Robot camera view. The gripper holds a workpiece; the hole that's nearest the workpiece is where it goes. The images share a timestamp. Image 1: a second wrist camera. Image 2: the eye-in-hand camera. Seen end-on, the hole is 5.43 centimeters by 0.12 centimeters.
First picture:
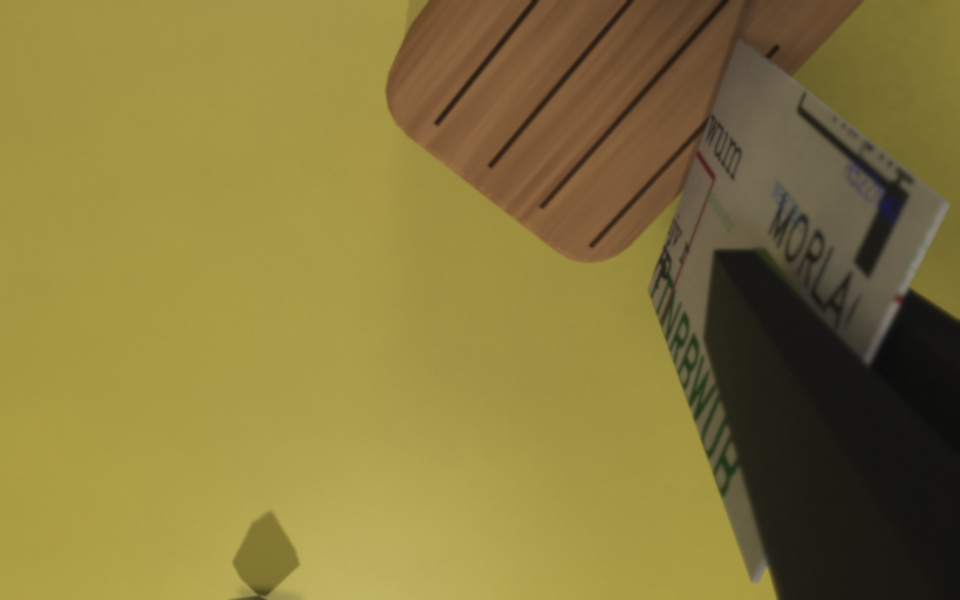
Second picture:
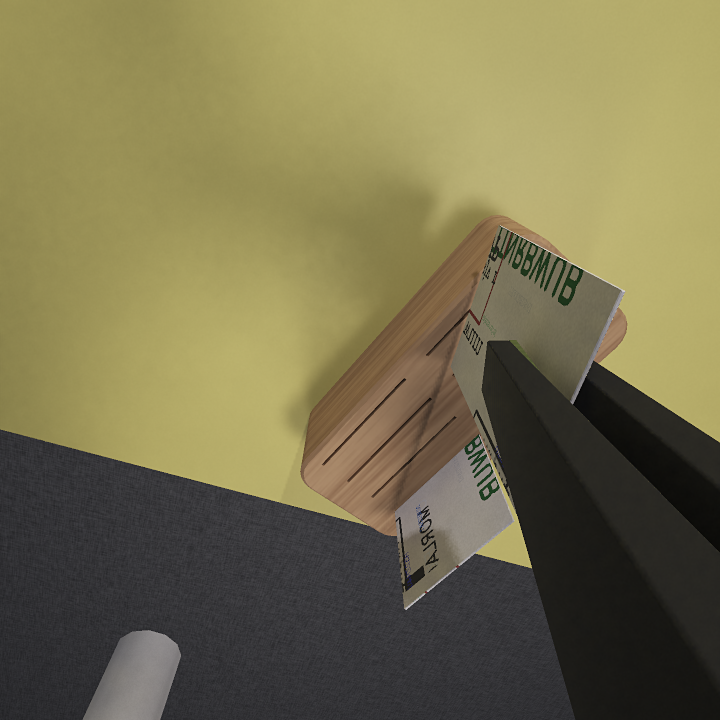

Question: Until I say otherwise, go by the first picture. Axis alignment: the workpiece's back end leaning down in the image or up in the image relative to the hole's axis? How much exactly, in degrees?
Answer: 1.6° down
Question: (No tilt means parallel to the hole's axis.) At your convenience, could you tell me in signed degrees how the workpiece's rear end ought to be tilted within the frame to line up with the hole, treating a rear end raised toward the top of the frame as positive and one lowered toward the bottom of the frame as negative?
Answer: +1.6°
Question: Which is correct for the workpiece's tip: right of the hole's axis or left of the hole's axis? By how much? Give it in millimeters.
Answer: 1.9 mm right
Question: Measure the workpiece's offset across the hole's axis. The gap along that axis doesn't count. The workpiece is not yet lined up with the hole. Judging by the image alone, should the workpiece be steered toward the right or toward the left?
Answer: Toward the left
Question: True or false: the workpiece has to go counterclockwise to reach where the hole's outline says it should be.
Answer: False.
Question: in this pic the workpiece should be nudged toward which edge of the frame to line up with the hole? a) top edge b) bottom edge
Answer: a
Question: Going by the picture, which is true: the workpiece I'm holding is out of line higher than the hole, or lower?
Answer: lower
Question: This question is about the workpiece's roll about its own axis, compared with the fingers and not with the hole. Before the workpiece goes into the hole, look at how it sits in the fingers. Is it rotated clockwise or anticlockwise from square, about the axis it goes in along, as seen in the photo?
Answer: It's rotated clockwise from square.
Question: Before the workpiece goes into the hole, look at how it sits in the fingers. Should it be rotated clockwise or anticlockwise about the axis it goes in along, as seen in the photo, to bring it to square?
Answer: It should be rotated anticlockwise.
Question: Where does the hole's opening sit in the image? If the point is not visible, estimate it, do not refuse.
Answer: [679, 151]
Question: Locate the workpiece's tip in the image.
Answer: [691, 172]
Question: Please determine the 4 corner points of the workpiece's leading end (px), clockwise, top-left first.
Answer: [735, 45], [740, 46], [653, 283], [649, 282]
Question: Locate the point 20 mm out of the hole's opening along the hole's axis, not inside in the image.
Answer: [701, 181]
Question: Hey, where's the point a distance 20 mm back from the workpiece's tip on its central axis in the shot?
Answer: [714, 208]
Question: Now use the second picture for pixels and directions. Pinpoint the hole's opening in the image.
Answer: [476, 304]
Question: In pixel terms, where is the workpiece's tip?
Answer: [474, 300]
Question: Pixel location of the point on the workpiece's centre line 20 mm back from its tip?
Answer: [487, 316]
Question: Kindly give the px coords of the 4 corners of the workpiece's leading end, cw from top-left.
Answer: [497, 229], [499, 229], [453, 363], [451, 362]
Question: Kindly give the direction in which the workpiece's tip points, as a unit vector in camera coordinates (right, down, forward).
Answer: [-0.01, -0.40, 0.92]
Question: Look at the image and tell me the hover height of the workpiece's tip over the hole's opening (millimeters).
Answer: 4.3
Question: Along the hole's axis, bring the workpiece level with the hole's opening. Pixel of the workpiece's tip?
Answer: [471, 296]
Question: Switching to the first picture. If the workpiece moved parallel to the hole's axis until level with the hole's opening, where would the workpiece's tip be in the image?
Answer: [687, 165]
